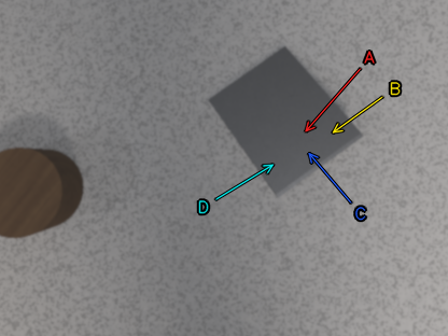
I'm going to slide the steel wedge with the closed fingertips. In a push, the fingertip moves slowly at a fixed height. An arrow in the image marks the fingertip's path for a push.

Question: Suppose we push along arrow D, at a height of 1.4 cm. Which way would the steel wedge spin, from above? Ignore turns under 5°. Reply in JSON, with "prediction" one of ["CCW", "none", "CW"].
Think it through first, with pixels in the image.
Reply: The push goes from [216, 199] to [272, 165].
In the image, it goes mostly right.
The center of mass is at [289, 129].
The push's line passes below the center of mass.
Pushing right, below the center of mass, turns it counterclockwise.
Answer: {"prediction": "CCW"}
